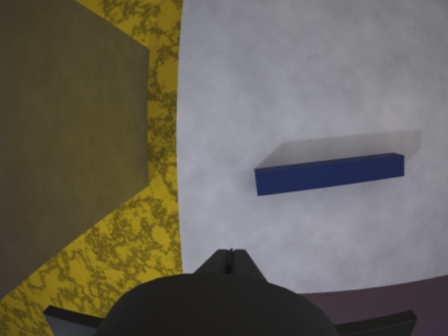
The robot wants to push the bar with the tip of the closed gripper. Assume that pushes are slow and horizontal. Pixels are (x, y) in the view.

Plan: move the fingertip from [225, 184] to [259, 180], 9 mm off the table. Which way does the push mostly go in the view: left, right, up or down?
right

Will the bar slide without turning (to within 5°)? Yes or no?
Yes
